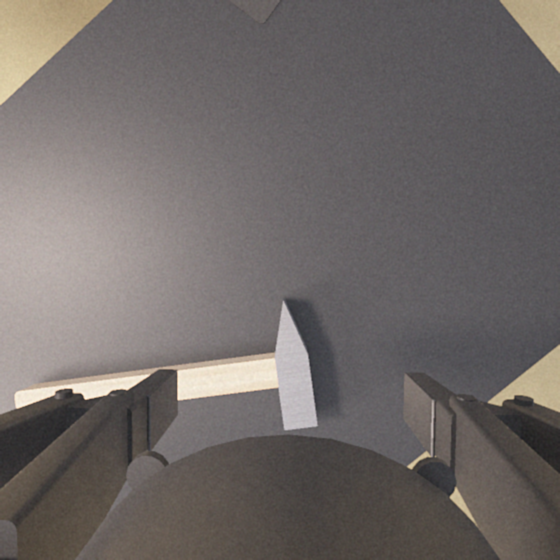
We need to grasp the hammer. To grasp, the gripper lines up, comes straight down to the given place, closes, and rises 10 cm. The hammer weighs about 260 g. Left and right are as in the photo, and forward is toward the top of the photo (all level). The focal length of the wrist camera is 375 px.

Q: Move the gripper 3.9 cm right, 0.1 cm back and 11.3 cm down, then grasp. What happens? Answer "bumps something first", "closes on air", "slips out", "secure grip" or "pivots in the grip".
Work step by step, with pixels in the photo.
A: Open fingertips: [287, 335] and [411, 336]
Their height above the table: 1.2 cm
Way in: a finger hits the hammer at [287, 350].
Answer: bumps something first

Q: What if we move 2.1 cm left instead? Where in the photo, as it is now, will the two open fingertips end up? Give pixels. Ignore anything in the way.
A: [120, 391] and [344, 395]

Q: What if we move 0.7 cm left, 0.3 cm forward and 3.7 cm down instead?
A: [187, 358] and [363, 361]
